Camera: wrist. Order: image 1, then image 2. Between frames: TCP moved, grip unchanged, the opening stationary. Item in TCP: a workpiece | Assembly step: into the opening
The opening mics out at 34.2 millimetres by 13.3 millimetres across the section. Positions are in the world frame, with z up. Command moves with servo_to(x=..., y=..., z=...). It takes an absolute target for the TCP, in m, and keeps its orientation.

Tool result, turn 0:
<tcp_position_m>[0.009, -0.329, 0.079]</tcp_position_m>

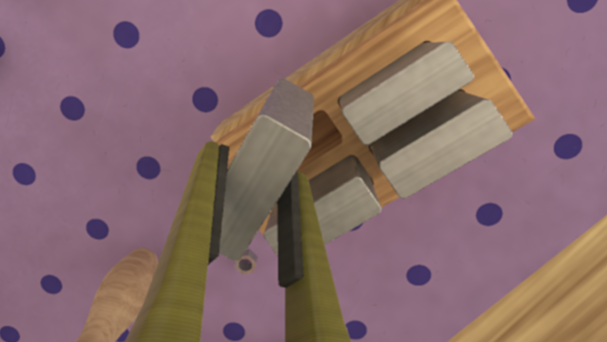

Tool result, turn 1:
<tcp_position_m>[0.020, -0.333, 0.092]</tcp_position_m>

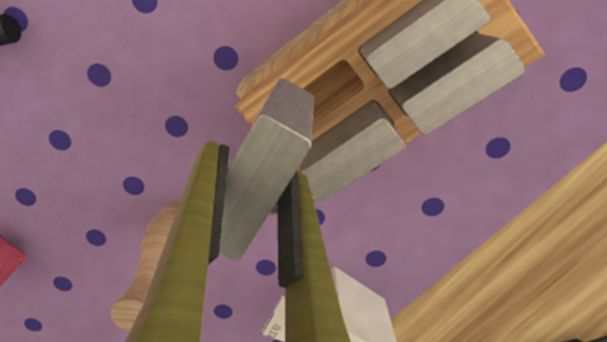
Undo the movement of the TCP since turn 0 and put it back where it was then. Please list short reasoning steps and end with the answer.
Now at [0.020, -0.333, 0.092]
Move by [-0.011, 0.004, -0.013]
x: 0.020 - 0.011 = 0.009
y: -0.333 + 0.004 = -0.329
z: 0.092 - 0.013 = 0.079
Answer: servo_to(x=0.009, y=-0.329, z=0.079)
